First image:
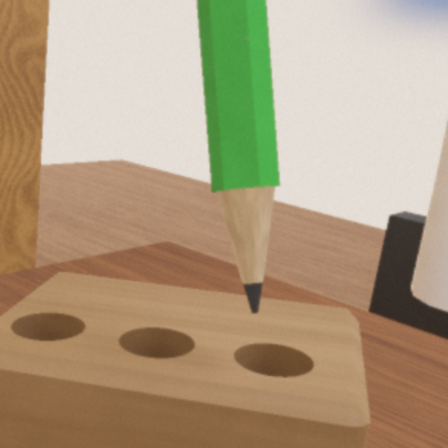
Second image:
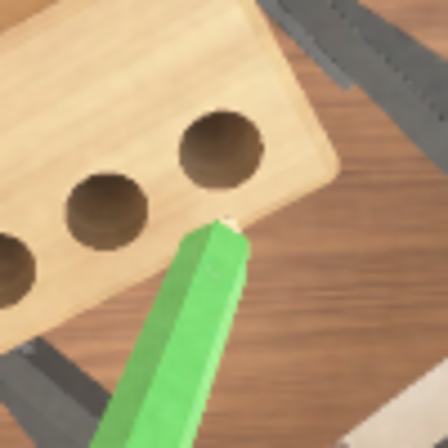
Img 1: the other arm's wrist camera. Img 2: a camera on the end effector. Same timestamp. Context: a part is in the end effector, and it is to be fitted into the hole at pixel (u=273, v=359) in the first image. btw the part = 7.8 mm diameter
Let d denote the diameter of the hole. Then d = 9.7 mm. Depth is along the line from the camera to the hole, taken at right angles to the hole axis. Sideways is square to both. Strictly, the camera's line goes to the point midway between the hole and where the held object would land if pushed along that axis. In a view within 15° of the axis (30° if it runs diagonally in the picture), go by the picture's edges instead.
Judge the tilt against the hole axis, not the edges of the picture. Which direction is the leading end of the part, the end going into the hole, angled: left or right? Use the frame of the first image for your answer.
right
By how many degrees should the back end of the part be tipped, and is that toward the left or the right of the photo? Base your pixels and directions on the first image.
10°, toward the right.
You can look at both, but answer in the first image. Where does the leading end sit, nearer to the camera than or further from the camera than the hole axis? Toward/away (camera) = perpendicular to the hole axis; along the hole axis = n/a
nearer
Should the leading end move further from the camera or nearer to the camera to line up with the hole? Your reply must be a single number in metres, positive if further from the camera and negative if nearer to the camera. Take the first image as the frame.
0.005
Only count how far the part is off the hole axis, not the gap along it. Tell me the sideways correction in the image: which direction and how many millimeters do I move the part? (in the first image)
Right, 3 mm
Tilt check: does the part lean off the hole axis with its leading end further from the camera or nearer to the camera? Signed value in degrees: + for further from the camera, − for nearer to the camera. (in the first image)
-12
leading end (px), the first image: [255, 312]
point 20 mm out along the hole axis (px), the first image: [291, 198]
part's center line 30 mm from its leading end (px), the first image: [234, 45]
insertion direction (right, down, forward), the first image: [-0.05, 0.96, 0.28]
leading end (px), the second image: [229, 217]
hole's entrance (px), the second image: [220, 151]
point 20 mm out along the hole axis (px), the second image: [249, 213]
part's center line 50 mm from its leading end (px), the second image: [169, 376]
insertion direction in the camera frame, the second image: [0.00, -0.37, 0.93]
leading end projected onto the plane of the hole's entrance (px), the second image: [219, 194]
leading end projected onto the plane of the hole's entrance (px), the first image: [249, 372]
